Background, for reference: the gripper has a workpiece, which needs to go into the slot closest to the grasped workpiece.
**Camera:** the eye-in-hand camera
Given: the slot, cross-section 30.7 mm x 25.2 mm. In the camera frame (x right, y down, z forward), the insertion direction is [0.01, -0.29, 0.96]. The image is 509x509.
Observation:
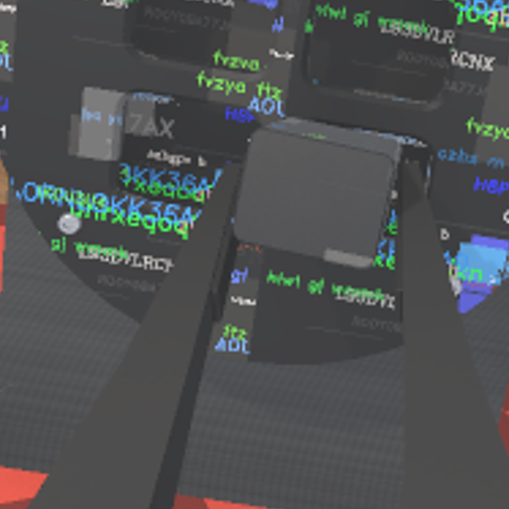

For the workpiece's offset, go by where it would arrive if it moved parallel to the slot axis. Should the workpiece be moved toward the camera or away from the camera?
away from the camera
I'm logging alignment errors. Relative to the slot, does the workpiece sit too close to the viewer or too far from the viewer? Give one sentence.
It sits too close to the viewer.
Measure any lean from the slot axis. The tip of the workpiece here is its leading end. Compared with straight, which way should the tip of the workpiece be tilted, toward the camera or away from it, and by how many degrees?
Toward the camera, 14°
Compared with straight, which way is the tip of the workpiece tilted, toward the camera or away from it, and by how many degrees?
Away from the camera, 14°
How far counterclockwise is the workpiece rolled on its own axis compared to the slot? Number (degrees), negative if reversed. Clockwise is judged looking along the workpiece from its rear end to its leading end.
-2
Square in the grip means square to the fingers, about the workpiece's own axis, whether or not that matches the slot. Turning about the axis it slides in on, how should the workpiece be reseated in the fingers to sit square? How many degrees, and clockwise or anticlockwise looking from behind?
12 degrees anticlockwise
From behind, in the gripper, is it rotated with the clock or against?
with
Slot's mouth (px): (357, 184)
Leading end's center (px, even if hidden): (333, 175)
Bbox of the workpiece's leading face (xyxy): [265, 117, 401, 233]
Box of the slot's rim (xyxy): [282, 120, 434, 246]
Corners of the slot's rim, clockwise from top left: (298, 120), (434, 143), (414, 246), (282, 224)
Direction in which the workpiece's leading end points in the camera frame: [0.03, -0.05, 1.00]
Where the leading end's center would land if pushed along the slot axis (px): (336, 161)
